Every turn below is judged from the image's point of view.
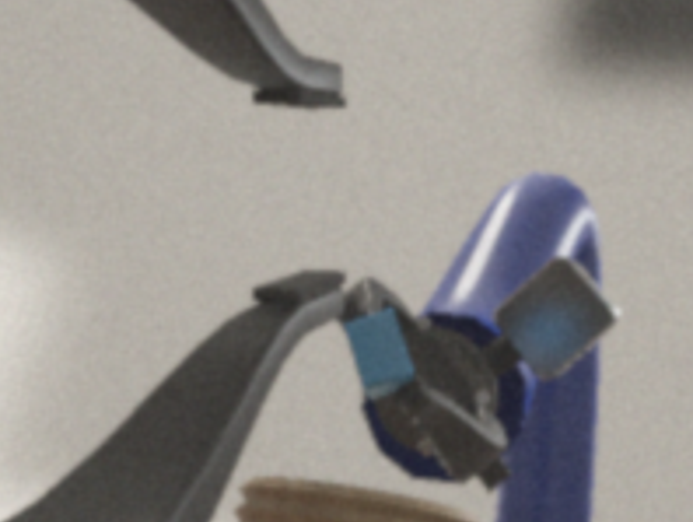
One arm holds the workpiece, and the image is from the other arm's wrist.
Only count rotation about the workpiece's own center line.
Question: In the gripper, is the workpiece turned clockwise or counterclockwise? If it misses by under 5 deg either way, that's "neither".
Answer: Clockwise
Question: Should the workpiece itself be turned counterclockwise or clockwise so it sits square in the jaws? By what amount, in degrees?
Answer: 19 deg counterclockwise
